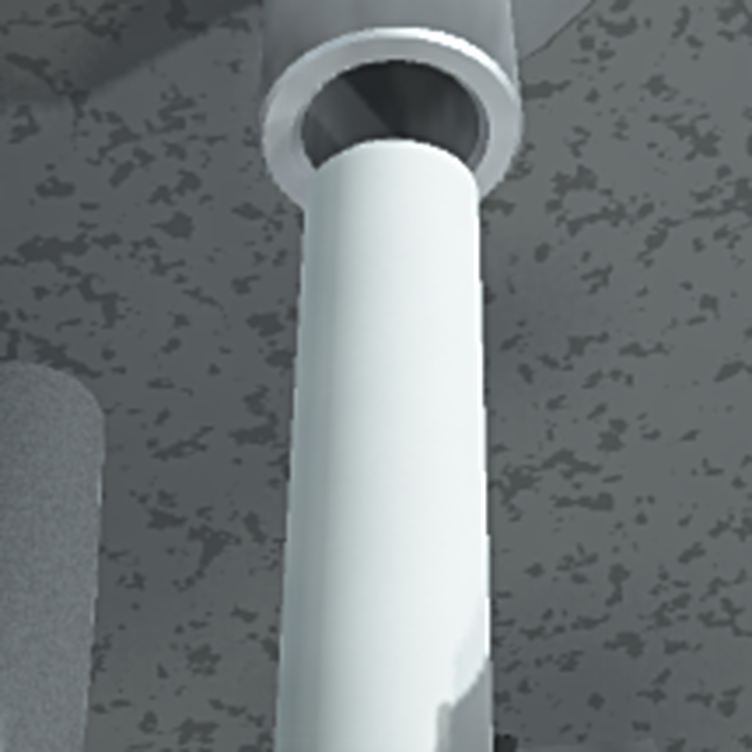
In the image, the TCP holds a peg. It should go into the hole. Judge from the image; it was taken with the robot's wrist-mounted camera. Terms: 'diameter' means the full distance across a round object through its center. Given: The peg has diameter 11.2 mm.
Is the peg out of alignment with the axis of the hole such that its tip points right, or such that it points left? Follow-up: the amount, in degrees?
2.0° right
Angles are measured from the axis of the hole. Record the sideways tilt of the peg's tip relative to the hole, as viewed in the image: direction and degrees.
Right, 2.0°
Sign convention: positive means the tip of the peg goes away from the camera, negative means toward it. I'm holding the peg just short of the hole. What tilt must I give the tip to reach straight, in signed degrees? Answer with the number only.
8.0
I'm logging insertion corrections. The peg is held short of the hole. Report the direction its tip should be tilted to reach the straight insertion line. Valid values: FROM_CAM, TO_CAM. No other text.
FROM_CAM
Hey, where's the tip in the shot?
(391, 186)
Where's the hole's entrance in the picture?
(391, 136)
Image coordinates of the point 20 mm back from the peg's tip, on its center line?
(387, 473)
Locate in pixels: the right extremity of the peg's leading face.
(462, 183)
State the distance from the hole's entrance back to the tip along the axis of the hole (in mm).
4.8
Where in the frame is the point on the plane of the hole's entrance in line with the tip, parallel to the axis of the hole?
(390, 134)
